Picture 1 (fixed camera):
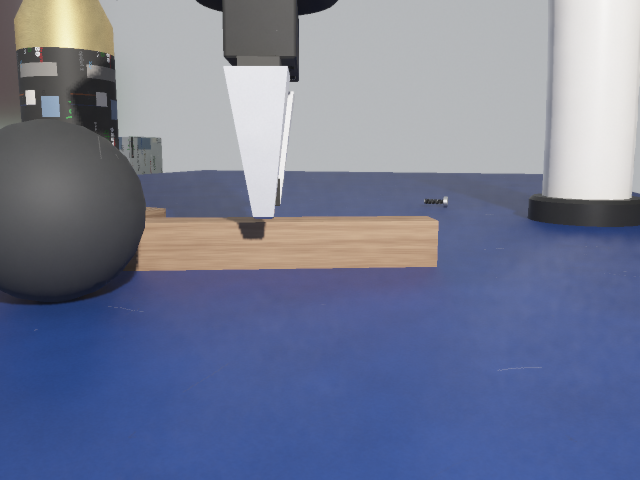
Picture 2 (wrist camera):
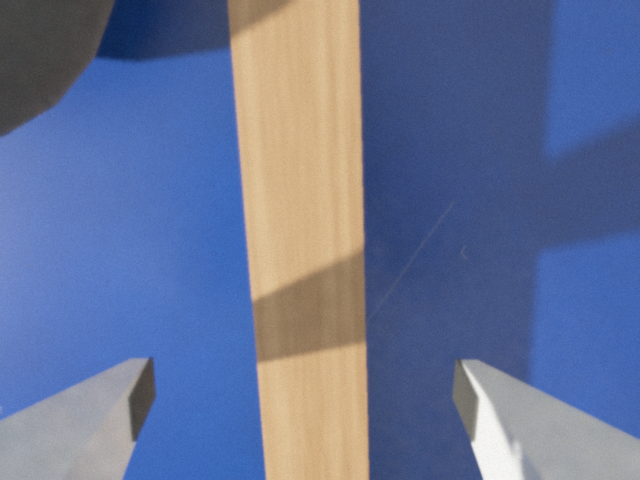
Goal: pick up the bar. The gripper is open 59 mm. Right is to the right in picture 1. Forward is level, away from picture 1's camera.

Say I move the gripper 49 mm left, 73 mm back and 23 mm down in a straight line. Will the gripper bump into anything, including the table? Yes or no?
Yes
